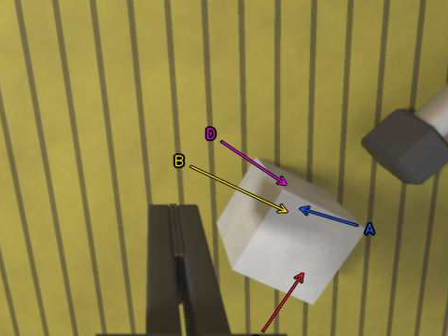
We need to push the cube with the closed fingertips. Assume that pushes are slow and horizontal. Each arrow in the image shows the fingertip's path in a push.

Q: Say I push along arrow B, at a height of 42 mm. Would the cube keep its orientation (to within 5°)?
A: No.
